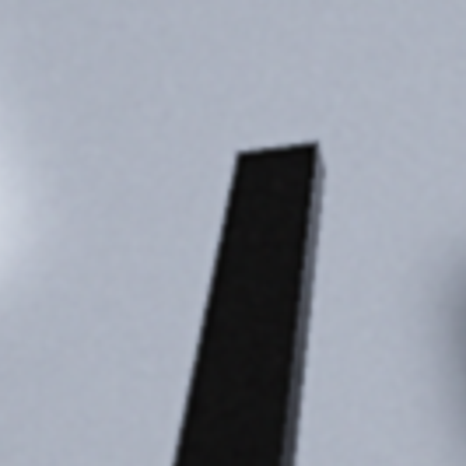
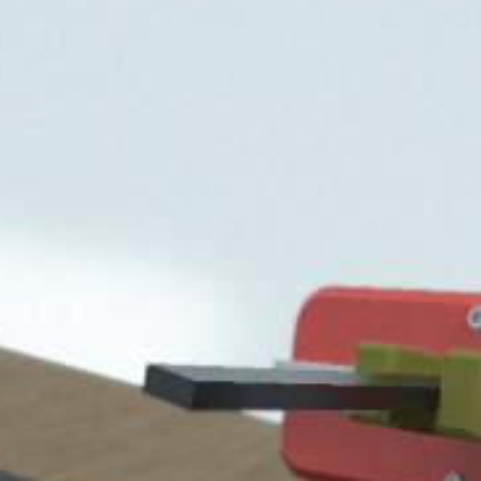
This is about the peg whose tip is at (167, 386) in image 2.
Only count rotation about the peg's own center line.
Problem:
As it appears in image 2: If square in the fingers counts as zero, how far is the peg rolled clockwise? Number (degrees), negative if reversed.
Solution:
9
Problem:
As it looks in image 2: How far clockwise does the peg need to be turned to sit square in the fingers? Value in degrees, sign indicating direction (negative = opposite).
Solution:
-9
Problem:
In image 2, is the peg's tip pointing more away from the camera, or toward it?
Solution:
toward
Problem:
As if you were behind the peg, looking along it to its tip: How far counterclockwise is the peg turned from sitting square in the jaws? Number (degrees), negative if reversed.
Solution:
9
